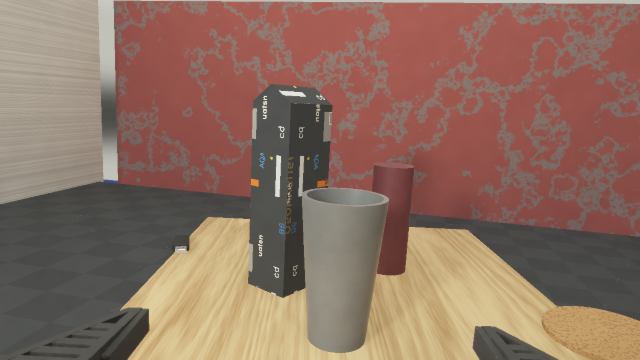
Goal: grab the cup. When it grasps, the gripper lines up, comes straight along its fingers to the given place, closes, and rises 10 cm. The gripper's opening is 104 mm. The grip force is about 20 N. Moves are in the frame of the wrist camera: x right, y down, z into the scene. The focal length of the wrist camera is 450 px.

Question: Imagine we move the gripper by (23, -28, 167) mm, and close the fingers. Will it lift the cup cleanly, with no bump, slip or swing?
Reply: Yes
